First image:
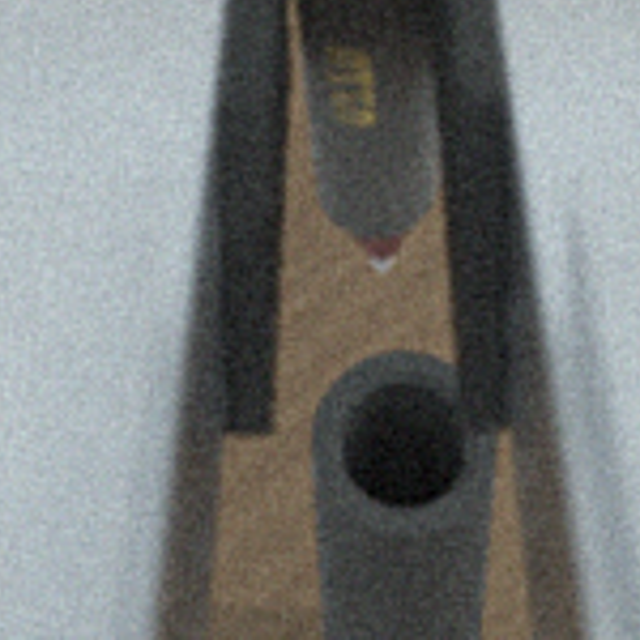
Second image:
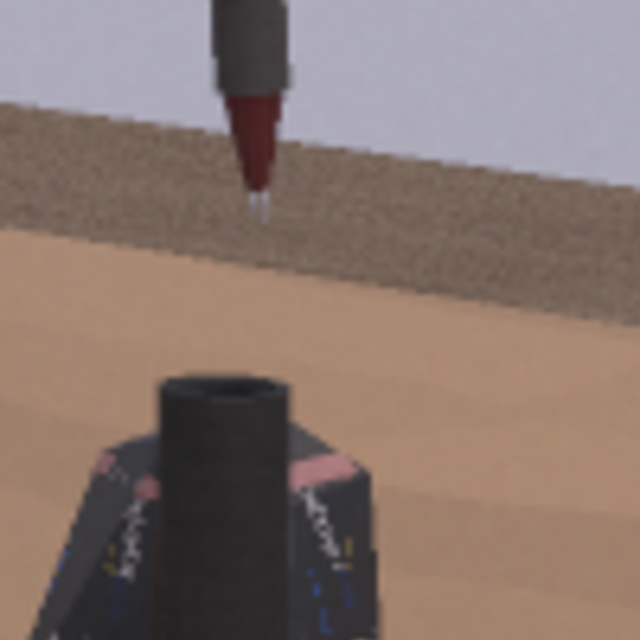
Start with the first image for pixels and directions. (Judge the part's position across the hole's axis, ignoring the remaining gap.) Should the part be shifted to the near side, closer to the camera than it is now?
Yes
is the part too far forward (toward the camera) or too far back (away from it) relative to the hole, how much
too far back, 6 mm
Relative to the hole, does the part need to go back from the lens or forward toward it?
Forward toward the lens, 6 mm.
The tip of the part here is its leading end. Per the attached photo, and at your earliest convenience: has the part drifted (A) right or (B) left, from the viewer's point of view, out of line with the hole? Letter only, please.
B
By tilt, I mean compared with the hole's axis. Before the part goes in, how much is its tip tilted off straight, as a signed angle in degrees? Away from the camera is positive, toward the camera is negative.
+3°
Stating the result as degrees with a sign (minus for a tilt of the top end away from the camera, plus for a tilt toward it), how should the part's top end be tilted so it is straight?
-3°
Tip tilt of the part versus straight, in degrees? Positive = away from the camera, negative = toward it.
+3°
